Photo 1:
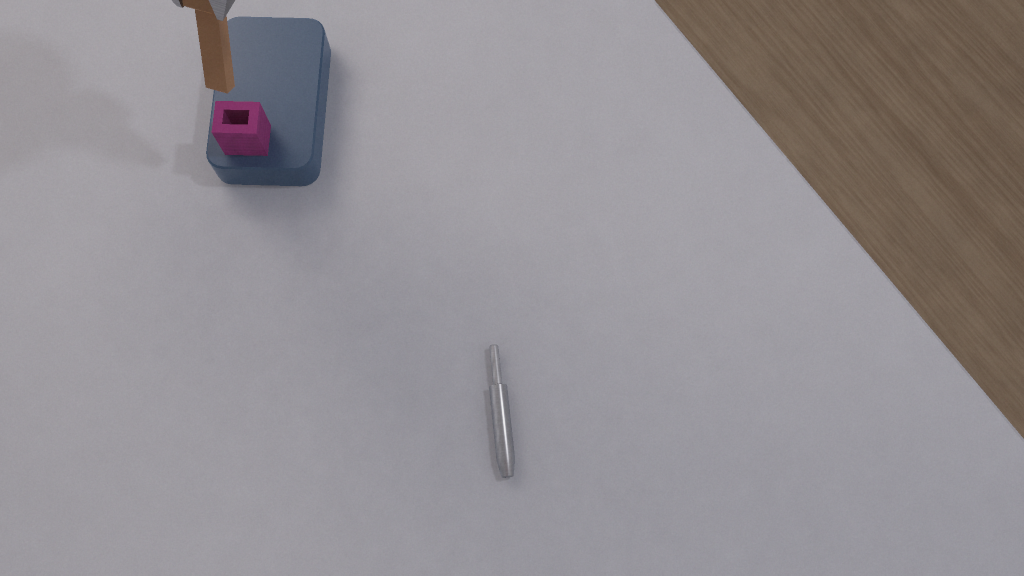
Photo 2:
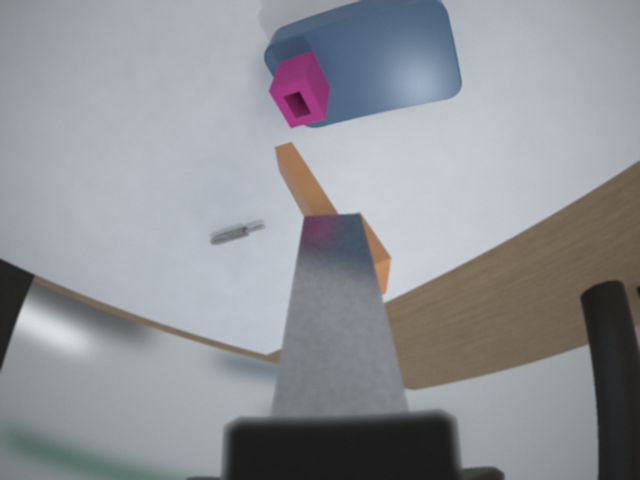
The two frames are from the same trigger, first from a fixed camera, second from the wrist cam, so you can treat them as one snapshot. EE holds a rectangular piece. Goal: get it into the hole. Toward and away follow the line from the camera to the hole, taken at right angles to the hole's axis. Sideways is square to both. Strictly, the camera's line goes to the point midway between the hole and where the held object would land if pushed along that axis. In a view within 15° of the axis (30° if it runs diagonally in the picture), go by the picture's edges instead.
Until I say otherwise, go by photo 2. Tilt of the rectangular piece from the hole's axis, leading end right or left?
left
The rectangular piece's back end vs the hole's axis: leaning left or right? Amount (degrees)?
right, 25 degrees
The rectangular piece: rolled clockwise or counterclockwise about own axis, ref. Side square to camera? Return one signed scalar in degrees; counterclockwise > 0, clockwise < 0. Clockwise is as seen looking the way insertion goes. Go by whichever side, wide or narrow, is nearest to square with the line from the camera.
-17
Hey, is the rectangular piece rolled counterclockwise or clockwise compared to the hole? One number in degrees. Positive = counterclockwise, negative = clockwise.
-19
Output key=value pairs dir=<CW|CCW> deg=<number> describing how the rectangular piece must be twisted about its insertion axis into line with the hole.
dir=CCW deg=19
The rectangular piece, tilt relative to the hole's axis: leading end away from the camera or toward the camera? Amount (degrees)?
away, 15 degrees
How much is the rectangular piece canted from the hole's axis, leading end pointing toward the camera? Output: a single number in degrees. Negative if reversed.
-15
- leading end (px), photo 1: (220, 87)
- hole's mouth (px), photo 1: (235, 117)
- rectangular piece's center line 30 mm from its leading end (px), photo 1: (211, 20)
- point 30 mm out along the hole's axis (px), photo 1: (217, 83)
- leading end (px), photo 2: (285, 156)
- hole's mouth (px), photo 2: (297, 105)
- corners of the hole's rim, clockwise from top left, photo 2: (283, 96), (299, 91), (311, 113), (295, 118)
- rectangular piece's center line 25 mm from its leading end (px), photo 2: (314, 206)
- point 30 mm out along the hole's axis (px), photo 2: (284, 160)
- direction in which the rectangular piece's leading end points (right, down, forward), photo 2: [-0.38, -0.69, 0.61]
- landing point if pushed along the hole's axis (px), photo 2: (297, 106)
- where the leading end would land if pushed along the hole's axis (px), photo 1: (236, 117)
